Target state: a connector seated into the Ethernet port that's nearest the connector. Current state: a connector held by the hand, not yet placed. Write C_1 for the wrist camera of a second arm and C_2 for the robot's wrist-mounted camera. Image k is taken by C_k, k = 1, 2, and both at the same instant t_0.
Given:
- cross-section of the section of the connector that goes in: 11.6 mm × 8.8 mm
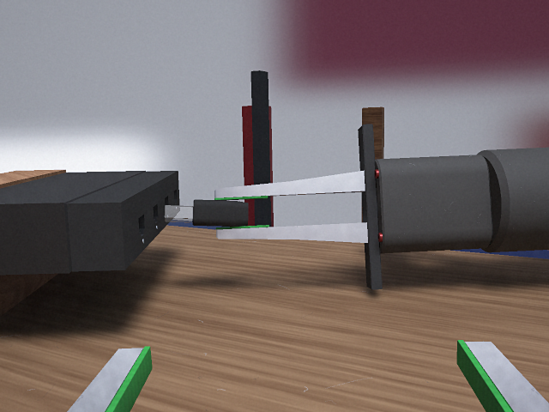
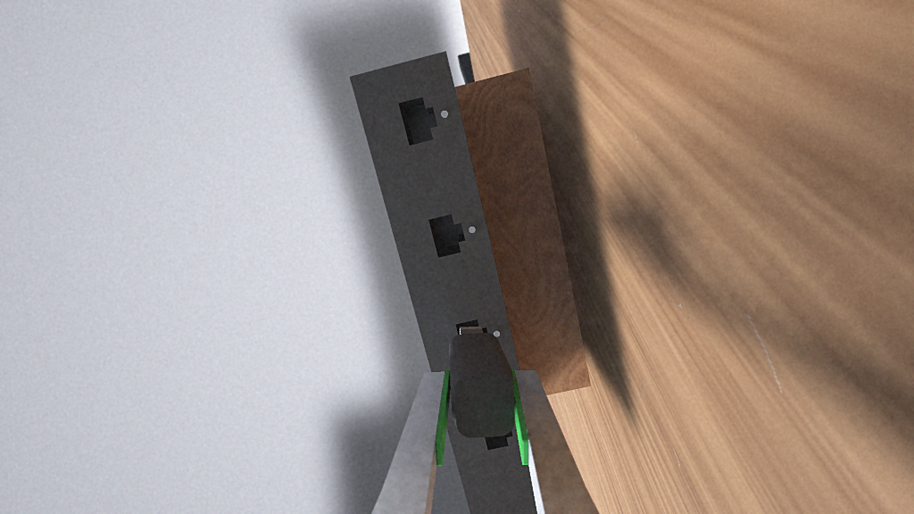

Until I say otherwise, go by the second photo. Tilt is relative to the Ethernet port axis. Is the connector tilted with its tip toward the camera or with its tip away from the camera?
It's tilted 7° with its tip away from the camera.
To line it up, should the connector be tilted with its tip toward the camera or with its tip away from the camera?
Tilt it 7° with its tip toward the camera.
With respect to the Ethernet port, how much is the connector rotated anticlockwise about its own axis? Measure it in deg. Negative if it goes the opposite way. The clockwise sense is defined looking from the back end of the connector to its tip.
-11
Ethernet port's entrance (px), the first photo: (155, 212)
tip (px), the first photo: (165, 211)
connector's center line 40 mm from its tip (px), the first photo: (238, 214)
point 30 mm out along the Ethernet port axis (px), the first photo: (211, 210)
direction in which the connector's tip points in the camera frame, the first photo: [-0.99, -0.03, -0.15]
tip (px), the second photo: (470, 344)
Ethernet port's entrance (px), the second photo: (470, 339)
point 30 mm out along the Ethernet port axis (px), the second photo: (472, 385)
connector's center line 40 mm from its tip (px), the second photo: (482, 396)
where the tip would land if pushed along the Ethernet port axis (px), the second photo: (470, 338)
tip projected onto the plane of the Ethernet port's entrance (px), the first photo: (155, 211)
